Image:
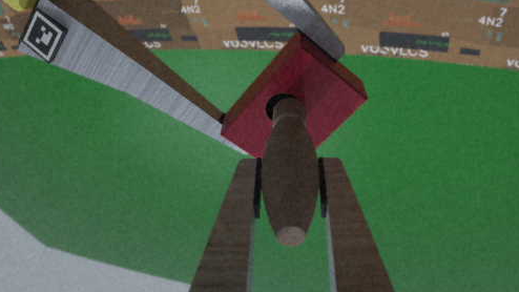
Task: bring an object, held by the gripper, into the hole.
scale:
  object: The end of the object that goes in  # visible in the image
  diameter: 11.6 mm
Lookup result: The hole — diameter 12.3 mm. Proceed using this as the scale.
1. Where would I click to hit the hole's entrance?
(283, 109)
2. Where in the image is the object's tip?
(289, 111)
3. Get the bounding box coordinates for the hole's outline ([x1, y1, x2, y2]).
[266, 93, 300, 124]
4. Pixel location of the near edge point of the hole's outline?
(283, 93)
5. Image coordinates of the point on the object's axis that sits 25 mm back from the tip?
(289, 151)
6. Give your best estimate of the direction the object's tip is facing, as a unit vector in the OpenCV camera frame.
[0.00, -0.59, 0.80]
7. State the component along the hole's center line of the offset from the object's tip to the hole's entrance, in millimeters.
0.2 mm
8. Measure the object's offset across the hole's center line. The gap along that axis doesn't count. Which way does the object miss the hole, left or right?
right
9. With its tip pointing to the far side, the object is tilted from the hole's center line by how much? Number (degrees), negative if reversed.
-0.6
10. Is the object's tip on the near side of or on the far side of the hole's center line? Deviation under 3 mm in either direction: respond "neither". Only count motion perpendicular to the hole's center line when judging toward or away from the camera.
neither
